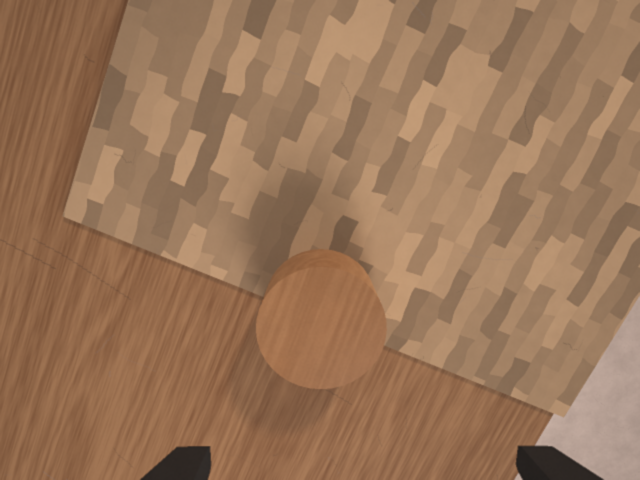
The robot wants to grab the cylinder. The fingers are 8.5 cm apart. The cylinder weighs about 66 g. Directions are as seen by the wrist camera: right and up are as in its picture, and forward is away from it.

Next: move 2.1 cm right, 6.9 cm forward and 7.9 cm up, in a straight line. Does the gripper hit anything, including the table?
No

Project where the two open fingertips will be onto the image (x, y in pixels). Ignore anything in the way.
(299, 196) and (487, 197)

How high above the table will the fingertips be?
3.4 cm

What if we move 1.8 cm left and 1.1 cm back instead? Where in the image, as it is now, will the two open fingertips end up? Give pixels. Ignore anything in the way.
(127, 479) and (467, 478)

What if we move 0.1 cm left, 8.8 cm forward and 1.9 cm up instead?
(256, 320) and (426, 321)

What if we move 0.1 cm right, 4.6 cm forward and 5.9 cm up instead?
(246, 240) and (461, 241)

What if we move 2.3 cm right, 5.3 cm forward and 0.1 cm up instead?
(302, 381) and (507, 381)
